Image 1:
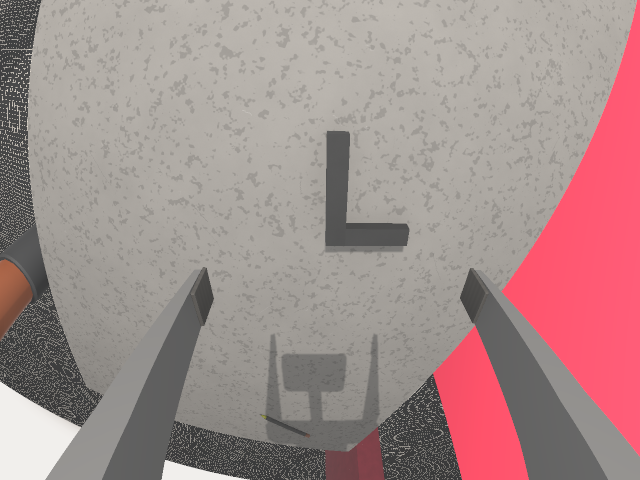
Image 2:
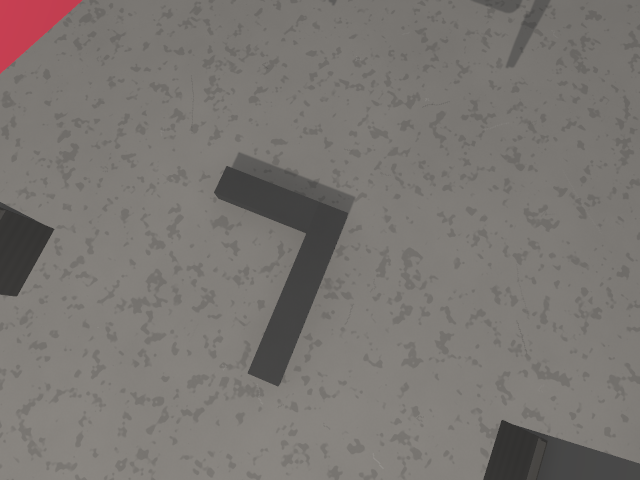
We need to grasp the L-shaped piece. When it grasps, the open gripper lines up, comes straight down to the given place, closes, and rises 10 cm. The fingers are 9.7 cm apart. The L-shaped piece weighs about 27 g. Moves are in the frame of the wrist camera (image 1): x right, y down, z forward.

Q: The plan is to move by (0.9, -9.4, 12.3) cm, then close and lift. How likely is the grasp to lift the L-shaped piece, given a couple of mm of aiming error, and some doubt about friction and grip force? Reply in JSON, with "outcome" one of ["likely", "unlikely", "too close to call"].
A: {"outcome": "likely"}

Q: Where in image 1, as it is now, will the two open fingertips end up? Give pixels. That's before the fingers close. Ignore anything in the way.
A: (279, 139) and (401, 142)

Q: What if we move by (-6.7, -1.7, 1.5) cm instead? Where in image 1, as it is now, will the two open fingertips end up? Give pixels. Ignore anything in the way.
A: (99, 237) and (294, 239)

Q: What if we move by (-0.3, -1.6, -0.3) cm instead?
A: (199, 240) and (461, 242)

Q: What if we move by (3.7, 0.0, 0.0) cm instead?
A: (309, 285) and (535, 278)

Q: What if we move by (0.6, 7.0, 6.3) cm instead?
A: (262, 382) and (419, 378)
